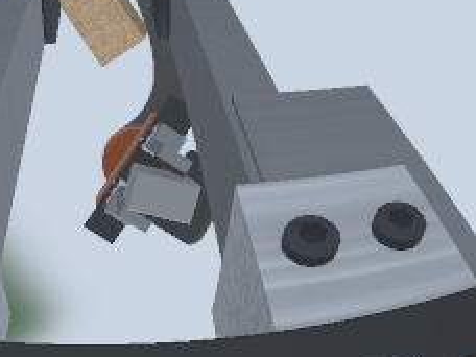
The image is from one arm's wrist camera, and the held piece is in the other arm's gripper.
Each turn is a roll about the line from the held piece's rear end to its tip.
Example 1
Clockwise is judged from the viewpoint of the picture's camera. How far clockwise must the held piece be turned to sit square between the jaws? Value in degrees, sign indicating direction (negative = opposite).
+17.7
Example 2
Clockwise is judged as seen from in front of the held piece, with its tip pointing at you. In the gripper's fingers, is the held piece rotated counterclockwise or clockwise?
Counterclockwise
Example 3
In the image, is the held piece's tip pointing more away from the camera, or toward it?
Toward
